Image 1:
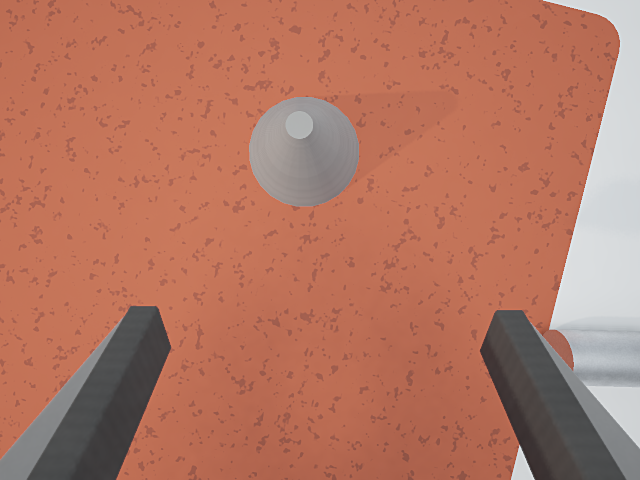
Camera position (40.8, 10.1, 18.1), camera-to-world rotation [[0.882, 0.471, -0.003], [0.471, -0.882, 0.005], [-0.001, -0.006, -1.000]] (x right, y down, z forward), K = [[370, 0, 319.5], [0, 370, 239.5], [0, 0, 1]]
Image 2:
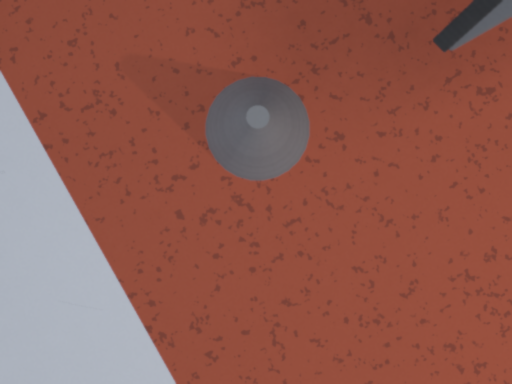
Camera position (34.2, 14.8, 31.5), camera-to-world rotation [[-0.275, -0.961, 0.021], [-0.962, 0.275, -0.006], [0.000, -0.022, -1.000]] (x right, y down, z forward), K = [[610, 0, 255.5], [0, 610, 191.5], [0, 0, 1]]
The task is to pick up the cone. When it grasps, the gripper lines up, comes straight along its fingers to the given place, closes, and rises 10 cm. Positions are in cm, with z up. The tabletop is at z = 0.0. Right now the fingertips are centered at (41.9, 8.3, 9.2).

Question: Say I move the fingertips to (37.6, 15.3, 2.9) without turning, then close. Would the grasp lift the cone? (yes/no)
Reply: no
